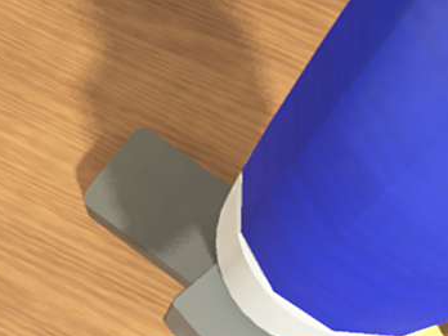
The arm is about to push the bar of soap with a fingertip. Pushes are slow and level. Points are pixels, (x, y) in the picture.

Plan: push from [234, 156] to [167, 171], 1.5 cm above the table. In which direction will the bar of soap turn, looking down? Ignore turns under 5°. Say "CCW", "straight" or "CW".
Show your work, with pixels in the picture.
In the picture, it goes mostly left.
The center of mass is at [171, 212].
The push's line passes above the center of mass.
Pushing left, above the center of mass, turns it counterclockwise.
Answer: CCW
